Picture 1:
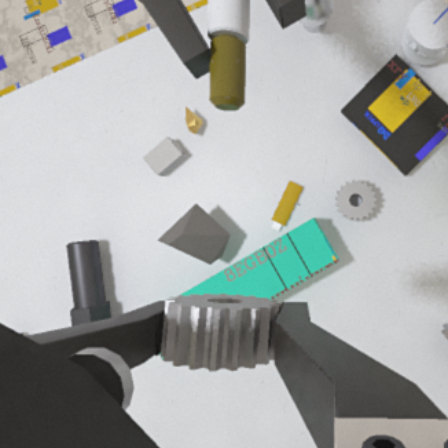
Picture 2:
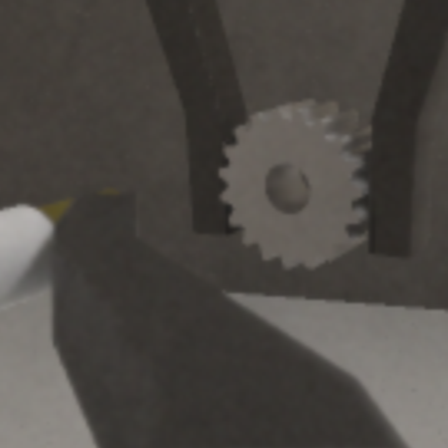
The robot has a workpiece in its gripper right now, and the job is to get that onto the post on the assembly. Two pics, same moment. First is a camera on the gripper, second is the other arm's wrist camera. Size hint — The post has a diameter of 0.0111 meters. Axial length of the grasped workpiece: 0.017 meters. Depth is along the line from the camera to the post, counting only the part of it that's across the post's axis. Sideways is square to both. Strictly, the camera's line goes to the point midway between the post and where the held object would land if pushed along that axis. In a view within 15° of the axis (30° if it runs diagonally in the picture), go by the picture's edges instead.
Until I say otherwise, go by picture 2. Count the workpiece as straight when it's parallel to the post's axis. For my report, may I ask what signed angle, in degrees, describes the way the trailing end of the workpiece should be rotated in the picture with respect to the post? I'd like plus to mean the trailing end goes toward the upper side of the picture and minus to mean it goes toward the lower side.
-2°
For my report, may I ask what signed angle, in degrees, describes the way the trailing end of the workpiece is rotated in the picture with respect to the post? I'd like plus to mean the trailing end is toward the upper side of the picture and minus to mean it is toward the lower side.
+2°
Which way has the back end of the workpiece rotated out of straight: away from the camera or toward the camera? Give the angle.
Toward the camera, 4°
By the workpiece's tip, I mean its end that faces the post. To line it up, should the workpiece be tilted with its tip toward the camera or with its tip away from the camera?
Tilt it 4° with its tip toward the camera.
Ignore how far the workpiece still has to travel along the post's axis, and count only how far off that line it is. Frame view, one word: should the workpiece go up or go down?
up
